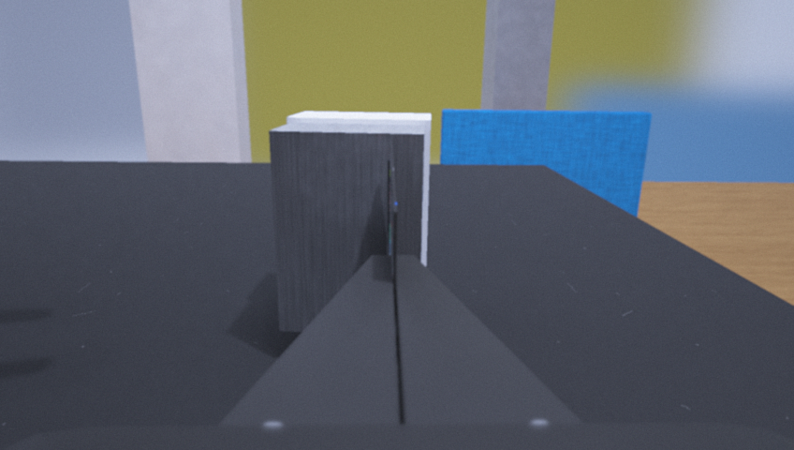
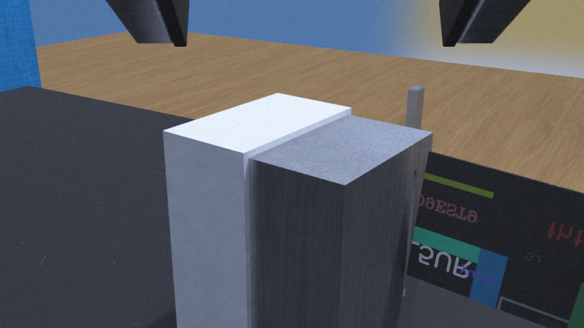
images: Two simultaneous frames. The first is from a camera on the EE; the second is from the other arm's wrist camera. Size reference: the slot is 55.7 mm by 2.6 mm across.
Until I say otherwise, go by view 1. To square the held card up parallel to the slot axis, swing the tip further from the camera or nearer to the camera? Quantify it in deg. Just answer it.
Further, 3 deg

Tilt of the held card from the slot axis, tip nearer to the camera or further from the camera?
Nearer

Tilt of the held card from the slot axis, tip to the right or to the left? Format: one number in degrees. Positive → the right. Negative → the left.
-6

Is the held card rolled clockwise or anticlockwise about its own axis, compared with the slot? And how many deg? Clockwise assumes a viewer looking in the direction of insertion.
0 deg

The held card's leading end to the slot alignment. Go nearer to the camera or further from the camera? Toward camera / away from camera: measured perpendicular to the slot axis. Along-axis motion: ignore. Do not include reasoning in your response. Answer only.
Further

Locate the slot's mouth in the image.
(389, 224)

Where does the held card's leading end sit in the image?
(390, 204)

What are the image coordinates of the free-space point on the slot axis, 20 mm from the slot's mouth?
(386, 238)

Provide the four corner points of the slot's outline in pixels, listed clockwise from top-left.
(387, 160), (393, 160), (392, 284), (386, 284)

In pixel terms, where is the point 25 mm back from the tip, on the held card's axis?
(391, 225)

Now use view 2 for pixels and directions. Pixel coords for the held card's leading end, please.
(417, 215)

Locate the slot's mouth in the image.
(409, 235)

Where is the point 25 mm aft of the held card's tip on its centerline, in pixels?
(481, 236)

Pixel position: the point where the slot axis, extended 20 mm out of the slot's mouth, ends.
(458, 250)

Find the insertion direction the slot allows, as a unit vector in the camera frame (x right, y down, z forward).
[-0.81, -0.22, 0.55]

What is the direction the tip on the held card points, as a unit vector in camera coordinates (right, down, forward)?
[-0.85, -0.27, 0.45]

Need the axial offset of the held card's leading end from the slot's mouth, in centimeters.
0.23 cm

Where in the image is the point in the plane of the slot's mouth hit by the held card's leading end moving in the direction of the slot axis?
(411, 213)

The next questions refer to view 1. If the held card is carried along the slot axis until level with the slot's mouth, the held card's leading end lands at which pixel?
(391, 203)

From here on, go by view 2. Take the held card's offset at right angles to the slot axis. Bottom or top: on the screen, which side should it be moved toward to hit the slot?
bottom

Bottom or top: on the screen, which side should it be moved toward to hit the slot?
bottom

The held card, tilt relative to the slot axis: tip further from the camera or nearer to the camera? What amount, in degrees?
Nearer, 7 deg

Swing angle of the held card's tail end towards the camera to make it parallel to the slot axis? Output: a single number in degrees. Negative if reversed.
7
